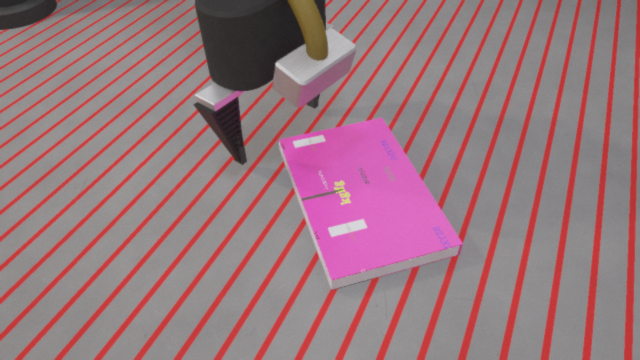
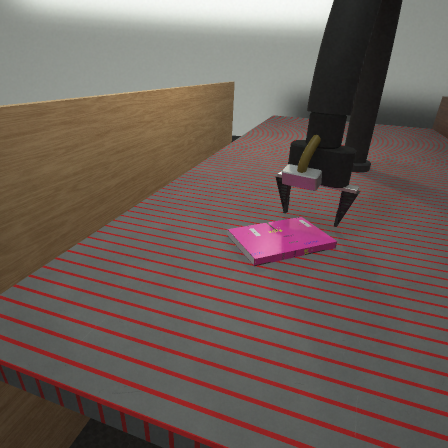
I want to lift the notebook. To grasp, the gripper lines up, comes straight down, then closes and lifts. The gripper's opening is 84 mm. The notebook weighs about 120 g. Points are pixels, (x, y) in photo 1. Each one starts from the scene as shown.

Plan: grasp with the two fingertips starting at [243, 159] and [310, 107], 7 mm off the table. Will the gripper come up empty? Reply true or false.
true

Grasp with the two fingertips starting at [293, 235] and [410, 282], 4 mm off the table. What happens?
It slips out as the fingers close.
